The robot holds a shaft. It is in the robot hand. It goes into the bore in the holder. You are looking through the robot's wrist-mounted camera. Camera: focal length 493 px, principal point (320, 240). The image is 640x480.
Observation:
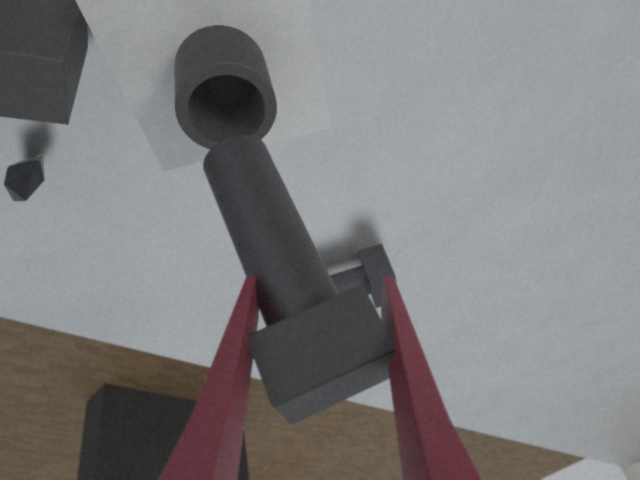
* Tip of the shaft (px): (235, 159)
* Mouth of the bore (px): (227, 110)
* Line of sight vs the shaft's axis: 51°
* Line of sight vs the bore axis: 31°
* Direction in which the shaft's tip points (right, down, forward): [-0.40, -0.80, 0.45]
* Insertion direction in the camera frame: [-0.21, -0.70, 0.68]
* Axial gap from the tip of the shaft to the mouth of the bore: 16.9 mm
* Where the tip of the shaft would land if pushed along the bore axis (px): (231, 132)
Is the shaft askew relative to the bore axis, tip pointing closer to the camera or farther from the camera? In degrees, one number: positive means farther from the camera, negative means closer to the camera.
-13
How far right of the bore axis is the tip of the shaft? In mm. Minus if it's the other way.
0.3
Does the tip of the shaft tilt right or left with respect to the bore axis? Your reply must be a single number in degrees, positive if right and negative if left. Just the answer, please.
-12
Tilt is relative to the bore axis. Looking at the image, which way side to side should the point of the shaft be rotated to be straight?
Right
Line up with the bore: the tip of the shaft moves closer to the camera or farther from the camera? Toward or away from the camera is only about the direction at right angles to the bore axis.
Closer
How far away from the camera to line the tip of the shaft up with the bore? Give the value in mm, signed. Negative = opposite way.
-9.1
